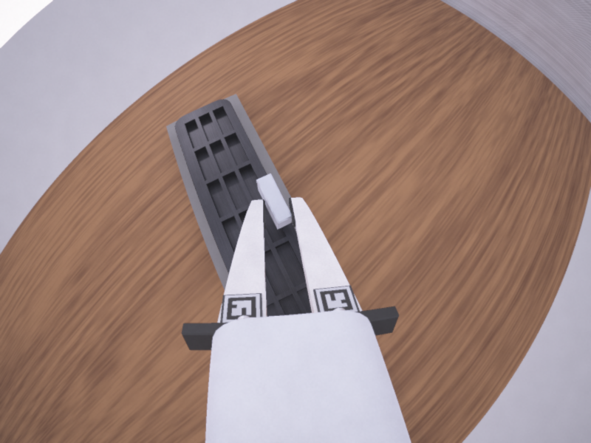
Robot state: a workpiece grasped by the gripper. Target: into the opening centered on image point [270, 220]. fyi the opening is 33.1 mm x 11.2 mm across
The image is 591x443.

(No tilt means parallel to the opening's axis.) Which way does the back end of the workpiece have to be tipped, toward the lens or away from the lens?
Away from the lens
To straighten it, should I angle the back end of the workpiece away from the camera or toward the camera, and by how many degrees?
Away from the camera, 9 degrees
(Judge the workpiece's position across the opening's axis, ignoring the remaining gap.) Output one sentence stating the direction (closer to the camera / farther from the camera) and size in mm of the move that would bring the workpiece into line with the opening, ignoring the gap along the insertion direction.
Move it 4.7 mm closer to the camera.
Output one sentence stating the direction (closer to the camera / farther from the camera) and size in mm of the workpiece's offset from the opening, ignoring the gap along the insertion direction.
The workpiece is 4.7 mm farther from the camera.
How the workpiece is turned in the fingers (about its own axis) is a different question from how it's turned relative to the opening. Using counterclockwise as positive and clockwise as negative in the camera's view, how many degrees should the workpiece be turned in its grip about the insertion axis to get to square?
-22°
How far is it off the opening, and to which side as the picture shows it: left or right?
5.8 mm to the right
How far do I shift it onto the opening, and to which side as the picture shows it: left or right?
5.8 mm to the left
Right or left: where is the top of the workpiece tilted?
right
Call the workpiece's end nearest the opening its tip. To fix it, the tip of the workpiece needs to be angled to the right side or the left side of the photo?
It needs to be angled to the right side.
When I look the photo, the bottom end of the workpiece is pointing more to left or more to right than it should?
left
